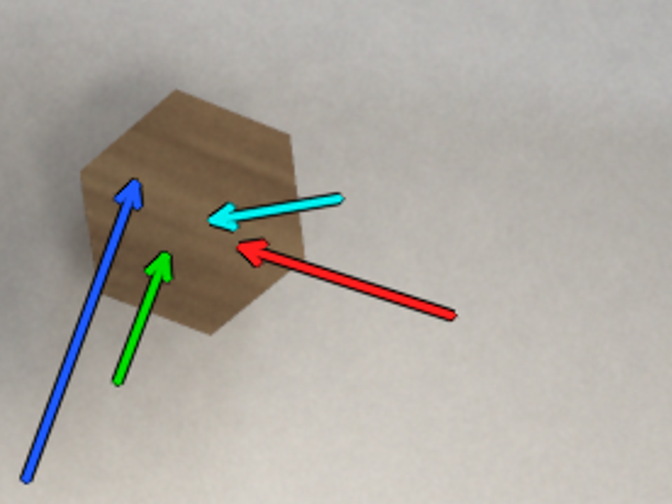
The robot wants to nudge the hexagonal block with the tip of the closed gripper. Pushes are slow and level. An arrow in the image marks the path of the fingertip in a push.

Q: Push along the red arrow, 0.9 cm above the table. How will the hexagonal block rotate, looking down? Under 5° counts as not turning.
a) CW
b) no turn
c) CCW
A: b

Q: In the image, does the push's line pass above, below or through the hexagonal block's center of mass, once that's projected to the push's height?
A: Through it

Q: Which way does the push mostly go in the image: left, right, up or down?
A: left

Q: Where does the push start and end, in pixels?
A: From (451, 315) to (242, 247)
